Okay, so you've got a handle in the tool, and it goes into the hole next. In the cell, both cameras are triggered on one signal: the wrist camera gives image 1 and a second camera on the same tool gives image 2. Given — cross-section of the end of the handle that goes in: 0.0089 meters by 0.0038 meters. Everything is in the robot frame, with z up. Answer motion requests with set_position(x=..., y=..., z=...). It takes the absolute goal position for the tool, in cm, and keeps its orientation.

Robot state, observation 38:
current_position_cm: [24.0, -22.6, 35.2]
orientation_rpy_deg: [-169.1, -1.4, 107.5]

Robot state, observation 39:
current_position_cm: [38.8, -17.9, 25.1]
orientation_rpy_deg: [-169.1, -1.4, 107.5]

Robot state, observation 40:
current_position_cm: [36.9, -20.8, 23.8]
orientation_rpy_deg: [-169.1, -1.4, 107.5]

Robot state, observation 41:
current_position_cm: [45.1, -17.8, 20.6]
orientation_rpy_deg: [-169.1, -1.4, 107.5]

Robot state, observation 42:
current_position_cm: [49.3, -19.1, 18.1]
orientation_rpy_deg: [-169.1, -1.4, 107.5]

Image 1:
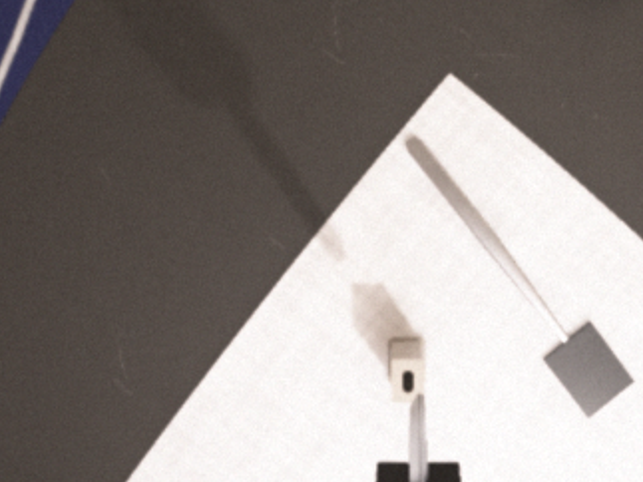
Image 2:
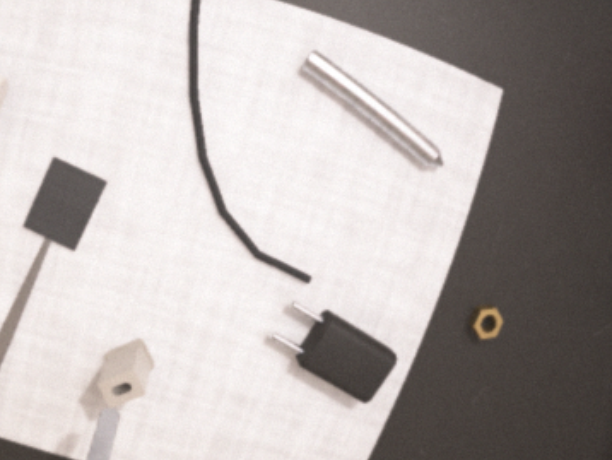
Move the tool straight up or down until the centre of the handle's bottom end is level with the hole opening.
set_position(x=49.3, y=-19.1, z=15.2)
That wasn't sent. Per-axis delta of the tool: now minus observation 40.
[12.4, 1.7, -5.7]
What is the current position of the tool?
[49.3, -19.1, 18.1]
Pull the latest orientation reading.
[-169.1, -1.4, 107.5]
